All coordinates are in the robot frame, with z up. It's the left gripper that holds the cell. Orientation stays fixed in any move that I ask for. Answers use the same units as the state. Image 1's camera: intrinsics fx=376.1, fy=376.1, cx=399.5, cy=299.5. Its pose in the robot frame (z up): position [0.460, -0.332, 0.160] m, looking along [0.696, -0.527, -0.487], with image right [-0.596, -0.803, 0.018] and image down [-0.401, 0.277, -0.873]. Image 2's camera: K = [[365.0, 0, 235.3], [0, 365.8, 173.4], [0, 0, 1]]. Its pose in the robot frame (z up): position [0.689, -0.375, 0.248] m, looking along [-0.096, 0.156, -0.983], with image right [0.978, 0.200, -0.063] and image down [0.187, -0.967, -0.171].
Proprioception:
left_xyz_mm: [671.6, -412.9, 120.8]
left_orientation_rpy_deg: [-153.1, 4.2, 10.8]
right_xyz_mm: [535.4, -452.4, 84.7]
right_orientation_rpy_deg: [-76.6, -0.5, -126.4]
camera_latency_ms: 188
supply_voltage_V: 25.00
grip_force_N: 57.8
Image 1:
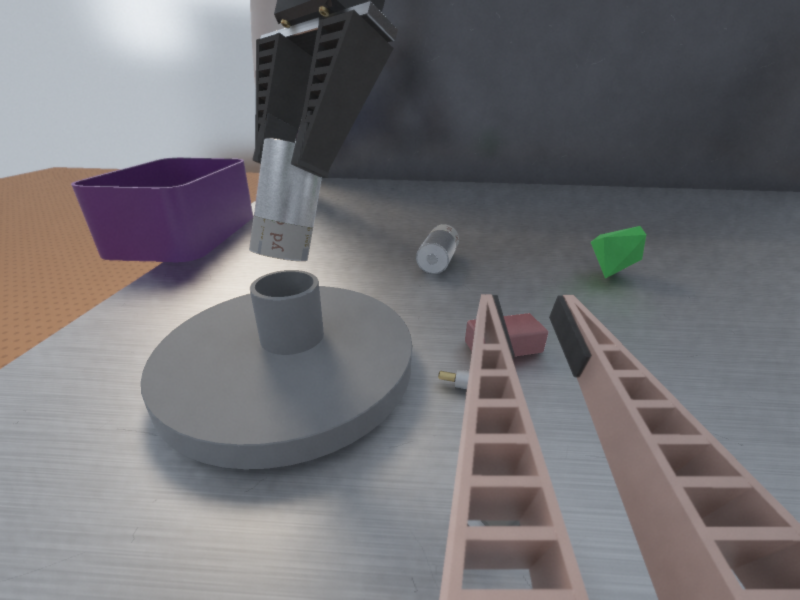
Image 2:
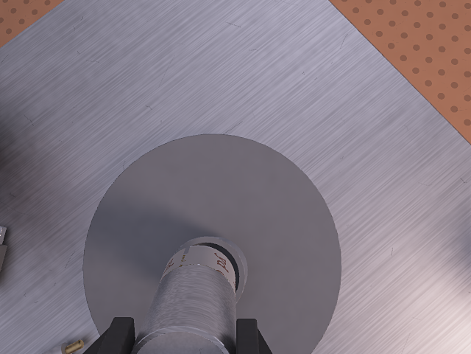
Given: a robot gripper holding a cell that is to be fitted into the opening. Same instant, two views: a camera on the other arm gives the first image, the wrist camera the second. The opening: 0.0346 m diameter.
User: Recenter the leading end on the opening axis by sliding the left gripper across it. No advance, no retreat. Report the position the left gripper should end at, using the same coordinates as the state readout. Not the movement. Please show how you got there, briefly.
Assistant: Now at [671.6, -412.9, 120.8]
Move by [0.3, -1.1, 0.0]
x: 671.6 + 0.3 = 671.9
y: -412.9 - 1.1 = -414.0
z: 120.8 + 0.0 = 120.8
So: [671.9, -414.0, 120.8]

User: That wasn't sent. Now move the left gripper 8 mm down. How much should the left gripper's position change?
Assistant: [0.0, 0.0, -8.0]
